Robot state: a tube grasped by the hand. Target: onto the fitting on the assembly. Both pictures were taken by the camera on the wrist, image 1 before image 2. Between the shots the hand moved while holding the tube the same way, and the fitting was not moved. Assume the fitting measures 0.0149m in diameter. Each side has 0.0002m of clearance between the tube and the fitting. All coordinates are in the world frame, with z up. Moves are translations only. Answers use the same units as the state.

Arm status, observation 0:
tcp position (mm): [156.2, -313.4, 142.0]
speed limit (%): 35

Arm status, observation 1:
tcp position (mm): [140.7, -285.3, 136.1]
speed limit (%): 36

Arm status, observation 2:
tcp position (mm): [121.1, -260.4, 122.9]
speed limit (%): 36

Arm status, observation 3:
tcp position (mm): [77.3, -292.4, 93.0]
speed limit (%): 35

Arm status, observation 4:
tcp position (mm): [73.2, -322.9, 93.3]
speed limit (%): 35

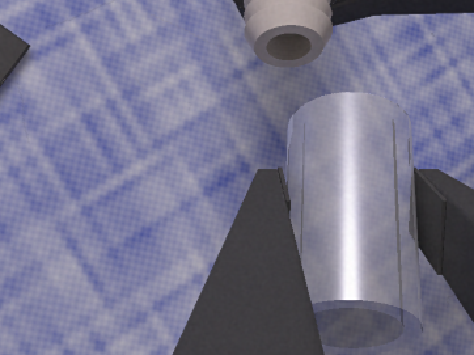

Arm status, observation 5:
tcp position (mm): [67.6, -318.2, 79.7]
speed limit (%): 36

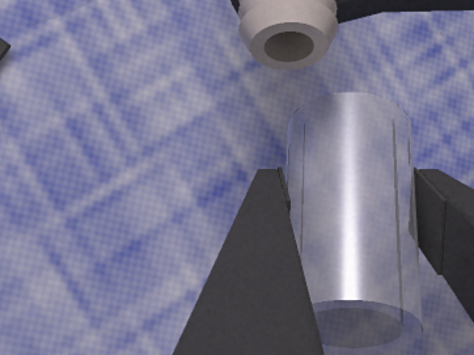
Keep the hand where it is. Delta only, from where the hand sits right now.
[0.0, 0.0, 0.0]
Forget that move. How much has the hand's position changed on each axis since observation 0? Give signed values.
[-88.6, -4.8, -62.3]
